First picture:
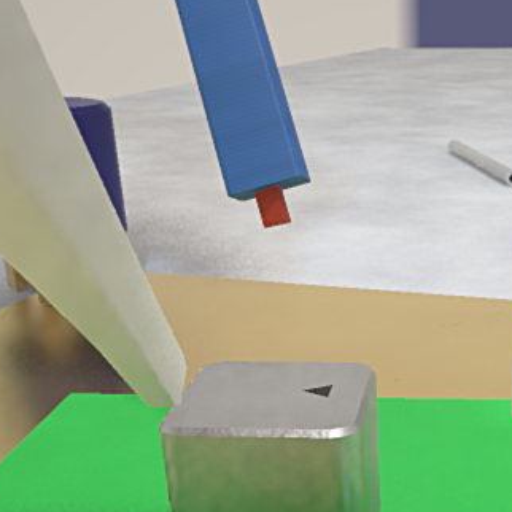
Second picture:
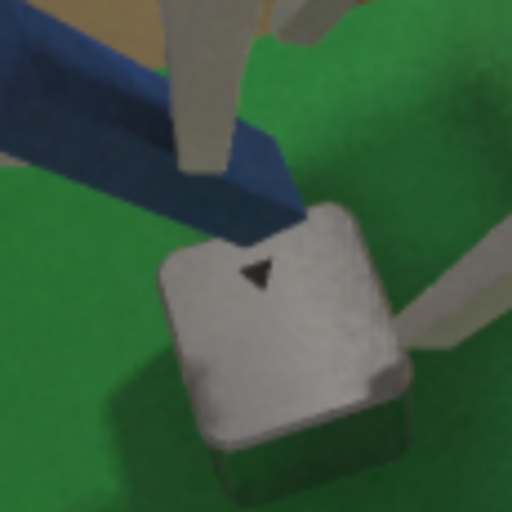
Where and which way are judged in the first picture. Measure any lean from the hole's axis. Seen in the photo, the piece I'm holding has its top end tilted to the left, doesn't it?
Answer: Yes
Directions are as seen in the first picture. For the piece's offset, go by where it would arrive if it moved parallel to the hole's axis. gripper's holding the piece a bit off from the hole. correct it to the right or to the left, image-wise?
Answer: to the right
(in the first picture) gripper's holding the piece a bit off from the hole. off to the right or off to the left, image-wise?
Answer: to the left
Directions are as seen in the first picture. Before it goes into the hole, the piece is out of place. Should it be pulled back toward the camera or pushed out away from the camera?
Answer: Pushed out
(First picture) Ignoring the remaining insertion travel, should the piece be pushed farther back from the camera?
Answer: Yes.
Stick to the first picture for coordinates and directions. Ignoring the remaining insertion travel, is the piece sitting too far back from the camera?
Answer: No.
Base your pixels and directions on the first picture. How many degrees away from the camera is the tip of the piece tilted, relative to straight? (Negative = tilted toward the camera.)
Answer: -19°
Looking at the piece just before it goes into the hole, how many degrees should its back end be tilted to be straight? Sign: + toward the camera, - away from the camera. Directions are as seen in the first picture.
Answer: +19°
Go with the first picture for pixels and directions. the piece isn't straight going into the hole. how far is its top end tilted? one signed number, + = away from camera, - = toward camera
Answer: +19°
